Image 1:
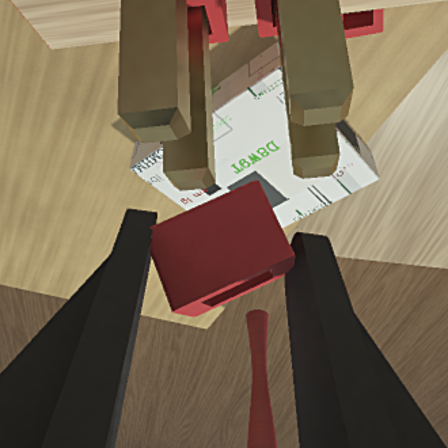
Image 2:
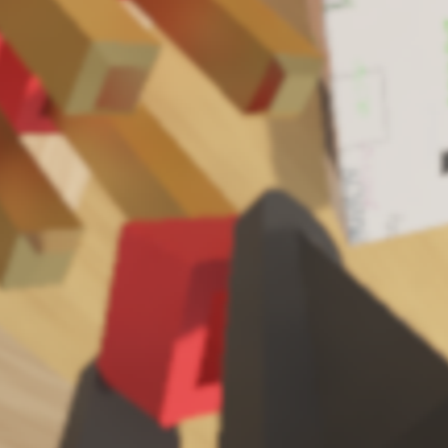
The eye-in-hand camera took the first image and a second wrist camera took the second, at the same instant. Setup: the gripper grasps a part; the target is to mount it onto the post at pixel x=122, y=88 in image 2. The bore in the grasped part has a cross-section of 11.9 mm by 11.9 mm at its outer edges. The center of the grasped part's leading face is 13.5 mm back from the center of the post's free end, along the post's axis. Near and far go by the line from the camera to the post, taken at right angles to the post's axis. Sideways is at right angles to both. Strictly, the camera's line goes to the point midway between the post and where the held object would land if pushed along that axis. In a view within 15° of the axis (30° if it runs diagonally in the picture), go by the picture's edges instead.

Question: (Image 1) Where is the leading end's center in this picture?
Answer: [209, 218]
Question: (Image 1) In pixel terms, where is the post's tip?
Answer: [322, 116]
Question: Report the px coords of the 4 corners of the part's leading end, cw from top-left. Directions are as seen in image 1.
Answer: [140, 230], [258, 177], [263, 209], [169, 251]
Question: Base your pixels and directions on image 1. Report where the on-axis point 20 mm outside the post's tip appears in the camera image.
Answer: [338, 235]
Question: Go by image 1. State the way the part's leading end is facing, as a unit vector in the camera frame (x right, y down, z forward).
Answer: [-0.40, -0.85, 0.34]
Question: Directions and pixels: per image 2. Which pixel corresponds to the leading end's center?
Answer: [169, 292]
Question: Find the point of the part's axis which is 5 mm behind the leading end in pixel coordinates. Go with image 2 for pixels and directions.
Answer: [196, 308]
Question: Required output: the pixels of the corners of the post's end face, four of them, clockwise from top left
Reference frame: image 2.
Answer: [110, 65], [152, 67], [134, 110], [92, 109]
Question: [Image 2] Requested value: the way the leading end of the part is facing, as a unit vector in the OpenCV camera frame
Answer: [-0.66, -0.32, 0.68]
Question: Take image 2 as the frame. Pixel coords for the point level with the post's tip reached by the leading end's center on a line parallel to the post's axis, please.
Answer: [116, 223]
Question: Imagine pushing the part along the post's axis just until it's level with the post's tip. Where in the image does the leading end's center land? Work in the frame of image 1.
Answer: [206, 147]
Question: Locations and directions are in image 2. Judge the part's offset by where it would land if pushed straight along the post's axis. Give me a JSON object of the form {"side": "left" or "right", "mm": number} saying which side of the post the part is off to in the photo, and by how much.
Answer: {"side": "left", "mm": 11.0}
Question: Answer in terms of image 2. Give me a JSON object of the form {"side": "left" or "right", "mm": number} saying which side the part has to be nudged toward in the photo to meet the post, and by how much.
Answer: {"side": "right", "mm": 11.0}
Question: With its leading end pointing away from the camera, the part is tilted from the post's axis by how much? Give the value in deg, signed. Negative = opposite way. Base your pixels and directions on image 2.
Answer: 12
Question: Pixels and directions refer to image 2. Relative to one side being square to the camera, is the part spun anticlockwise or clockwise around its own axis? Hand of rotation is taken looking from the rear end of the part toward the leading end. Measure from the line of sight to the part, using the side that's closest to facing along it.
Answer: anticlockwise
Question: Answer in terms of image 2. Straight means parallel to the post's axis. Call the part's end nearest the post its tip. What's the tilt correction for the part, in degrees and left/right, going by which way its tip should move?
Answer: 16° right
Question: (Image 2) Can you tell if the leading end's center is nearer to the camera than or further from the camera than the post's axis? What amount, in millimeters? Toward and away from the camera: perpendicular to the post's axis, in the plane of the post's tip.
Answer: 19.3 mm further
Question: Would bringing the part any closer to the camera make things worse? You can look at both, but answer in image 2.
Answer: No
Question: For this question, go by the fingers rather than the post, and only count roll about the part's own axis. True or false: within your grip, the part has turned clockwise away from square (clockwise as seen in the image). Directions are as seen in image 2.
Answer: False
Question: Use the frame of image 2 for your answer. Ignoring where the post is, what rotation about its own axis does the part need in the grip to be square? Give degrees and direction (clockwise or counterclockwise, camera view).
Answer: 16° clockwise
